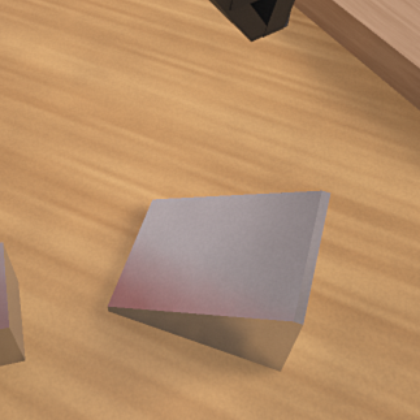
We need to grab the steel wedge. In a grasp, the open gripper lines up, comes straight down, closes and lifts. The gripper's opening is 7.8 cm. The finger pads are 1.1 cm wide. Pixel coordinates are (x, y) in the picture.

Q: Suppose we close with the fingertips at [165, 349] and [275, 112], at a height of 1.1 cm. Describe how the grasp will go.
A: It's held firmly, and lifts cleanly.
